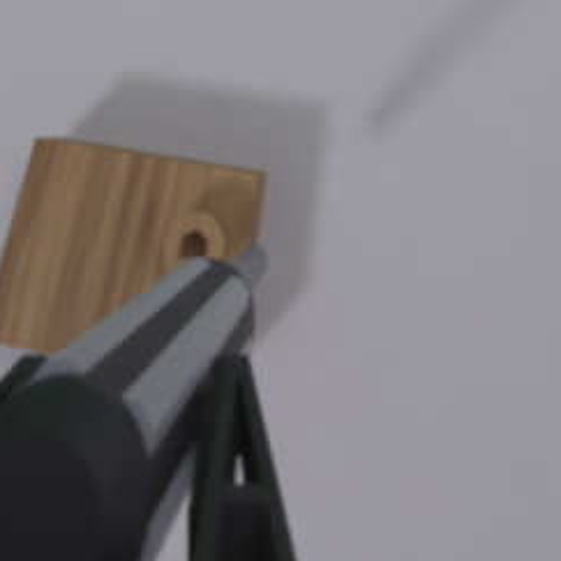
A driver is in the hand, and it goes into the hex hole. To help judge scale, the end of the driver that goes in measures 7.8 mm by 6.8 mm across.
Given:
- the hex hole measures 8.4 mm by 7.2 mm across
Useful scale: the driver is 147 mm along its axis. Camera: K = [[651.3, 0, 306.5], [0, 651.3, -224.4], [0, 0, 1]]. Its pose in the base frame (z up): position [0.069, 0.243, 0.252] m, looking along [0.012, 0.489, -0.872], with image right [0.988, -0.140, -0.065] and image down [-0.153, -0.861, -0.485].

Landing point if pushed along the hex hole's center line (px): [258, 256]

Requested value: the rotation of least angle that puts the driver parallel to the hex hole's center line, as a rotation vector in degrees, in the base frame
[0, 0, 0]
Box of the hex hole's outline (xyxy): [180, 231, 206, 264]

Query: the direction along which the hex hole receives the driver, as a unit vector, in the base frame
[0.00, 0.00, -1.00]

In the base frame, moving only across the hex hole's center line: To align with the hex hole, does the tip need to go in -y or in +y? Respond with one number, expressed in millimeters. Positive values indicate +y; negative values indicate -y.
4.5
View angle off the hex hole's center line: 13.6 degrees

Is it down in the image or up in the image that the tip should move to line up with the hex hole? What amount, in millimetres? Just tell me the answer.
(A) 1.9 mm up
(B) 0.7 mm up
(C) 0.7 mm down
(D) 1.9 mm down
A

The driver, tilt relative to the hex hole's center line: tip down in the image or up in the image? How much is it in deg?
0.2 degrees down
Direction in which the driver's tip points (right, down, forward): [0.06, 0.49, 0.87]

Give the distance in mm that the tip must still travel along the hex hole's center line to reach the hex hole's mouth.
Can't tell exactly when looking along the axis: probably 0 to 21 mm. A side view would help.
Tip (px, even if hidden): [255, 260]
